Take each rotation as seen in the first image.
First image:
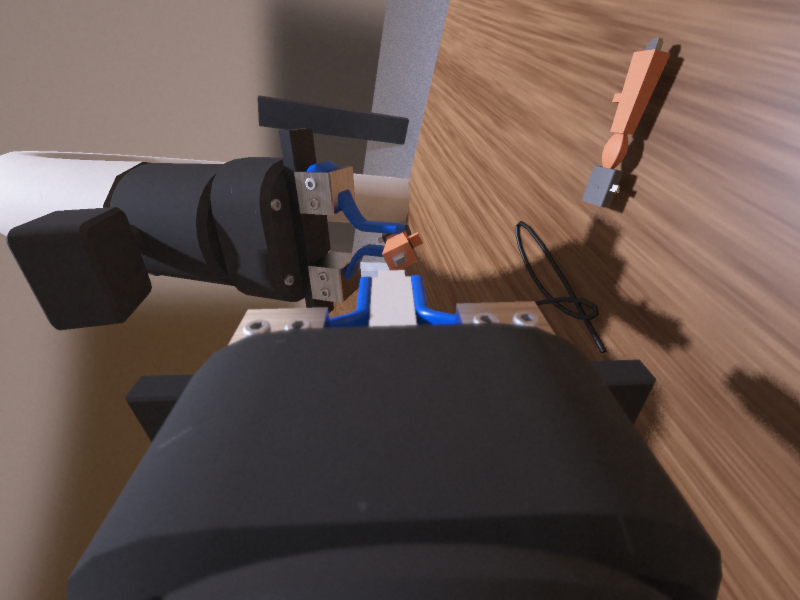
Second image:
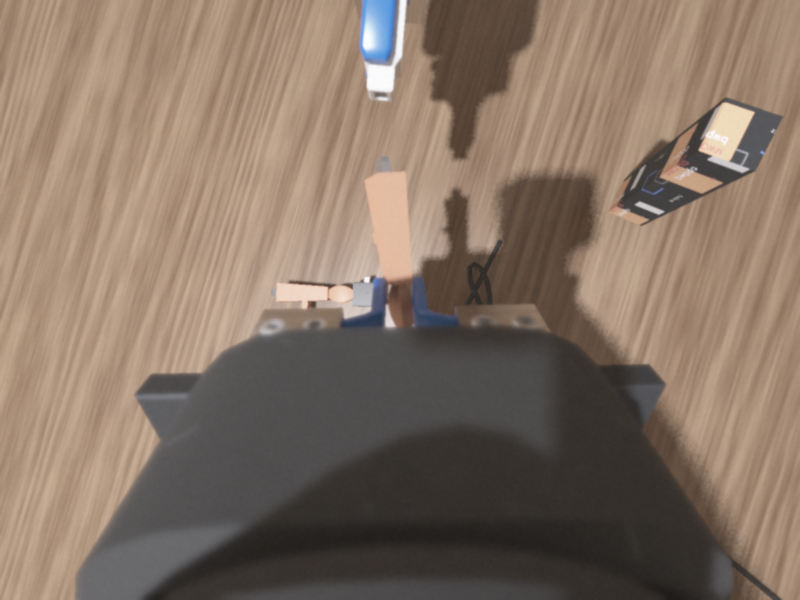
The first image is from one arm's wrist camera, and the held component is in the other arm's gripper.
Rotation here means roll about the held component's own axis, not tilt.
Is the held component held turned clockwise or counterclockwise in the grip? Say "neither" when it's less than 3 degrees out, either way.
Counterclockwise
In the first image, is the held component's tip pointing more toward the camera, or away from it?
Toward
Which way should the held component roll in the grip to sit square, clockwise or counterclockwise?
Clockwise
